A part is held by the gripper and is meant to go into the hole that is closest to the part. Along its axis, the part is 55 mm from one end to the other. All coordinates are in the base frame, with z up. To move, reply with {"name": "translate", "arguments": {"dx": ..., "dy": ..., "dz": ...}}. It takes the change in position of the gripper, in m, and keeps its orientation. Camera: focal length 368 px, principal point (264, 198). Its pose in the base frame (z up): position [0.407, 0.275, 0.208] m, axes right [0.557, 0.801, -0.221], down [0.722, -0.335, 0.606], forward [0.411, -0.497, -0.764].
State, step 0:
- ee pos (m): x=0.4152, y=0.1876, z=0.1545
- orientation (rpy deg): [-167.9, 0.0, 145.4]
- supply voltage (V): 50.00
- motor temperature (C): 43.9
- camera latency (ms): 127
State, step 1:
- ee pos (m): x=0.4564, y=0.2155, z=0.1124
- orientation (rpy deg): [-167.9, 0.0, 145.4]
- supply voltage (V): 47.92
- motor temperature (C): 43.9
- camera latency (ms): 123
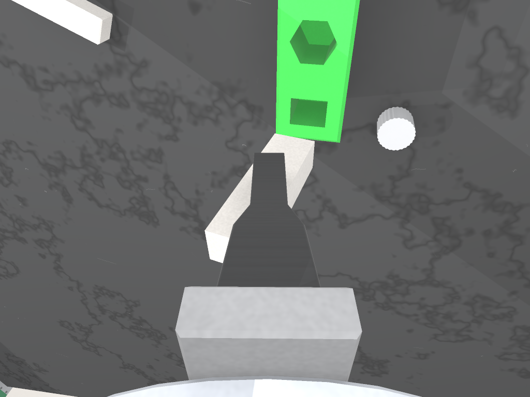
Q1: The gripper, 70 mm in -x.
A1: {"name": "translate", "arguments": {"dx": -0.0700, "dy": 0.0000, "dz": 0.0000}}
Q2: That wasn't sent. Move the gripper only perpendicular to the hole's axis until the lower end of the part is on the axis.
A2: {"name": "translate", "arguments": {"dx": 0.0006, "dy": 0.0007, "dz": 0.0000}}
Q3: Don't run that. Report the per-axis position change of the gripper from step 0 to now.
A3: x=0.0412, y=0.0279, z=-0.0421
